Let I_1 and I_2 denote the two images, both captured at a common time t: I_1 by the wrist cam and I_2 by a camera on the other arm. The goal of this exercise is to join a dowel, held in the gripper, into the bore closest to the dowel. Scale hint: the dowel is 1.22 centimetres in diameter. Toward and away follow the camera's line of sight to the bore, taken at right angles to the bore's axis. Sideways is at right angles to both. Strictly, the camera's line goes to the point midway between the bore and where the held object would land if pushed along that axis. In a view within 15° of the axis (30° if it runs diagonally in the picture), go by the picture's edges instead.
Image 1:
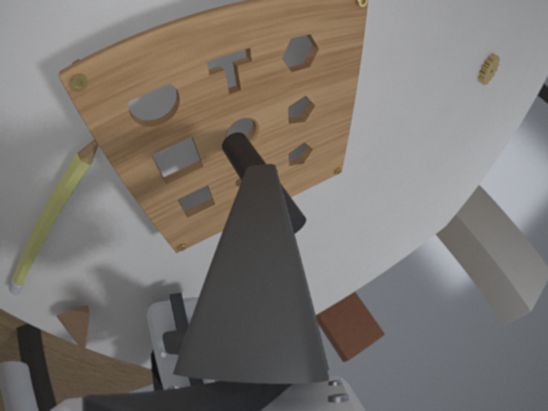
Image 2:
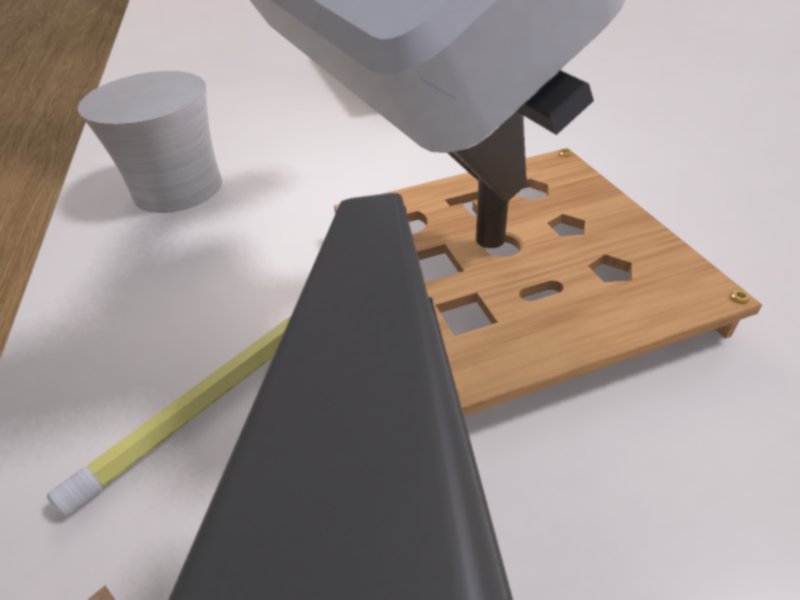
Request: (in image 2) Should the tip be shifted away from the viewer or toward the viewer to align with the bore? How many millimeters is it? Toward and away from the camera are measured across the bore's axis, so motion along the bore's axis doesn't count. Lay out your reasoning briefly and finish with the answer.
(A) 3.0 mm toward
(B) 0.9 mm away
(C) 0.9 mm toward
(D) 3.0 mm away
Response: Image 2: tip at (490, 239), bore at (502, 243)
Image 1: tip at (234, 143), bore at (242, 133)
Let g be the gap along the axis, d the offset away from image 2's camera, and s the offset to the right in image 2
s ≈ -5.1 mm
In image 2 it looks 1.4 mm out along the axis: 0.79 g + 0.61 d + 0.01 s = 1.4
In image 1 it looks 1.4 mm out along the axis: 0.69 g - 0.46 d + 0.56 s = 1.4
Solving: g = 4.2 mm, d = -3.0 mm
Answer: D
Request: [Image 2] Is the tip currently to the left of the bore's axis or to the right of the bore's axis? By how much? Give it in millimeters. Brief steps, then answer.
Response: Tip at (490, 239), bore at (502, 243)
Gap along the axis ≈ 4.1 mm
Pushed straight in, it lands at (489, 247)
Its miss has a component of 12.3 px to the left
Scale that way ≈ 2.41 px/mm
Offset = 12.3 / 2.41 = 5.1 mm
Answer: 5.1 mm left
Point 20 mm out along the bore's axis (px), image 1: (262, 160)
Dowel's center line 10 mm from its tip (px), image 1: (243, 157)
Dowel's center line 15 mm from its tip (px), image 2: (492, 209)
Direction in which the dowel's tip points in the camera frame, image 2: [0.06, 0.72, 0.69]
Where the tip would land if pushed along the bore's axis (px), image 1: (230, 138)
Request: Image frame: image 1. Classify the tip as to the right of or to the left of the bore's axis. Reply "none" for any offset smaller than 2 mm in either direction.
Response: Left
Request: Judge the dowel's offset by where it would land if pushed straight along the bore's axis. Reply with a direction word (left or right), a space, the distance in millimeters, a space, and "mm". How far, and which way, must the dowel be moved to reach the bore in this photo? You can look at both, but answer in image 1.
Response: right 5.6 mm
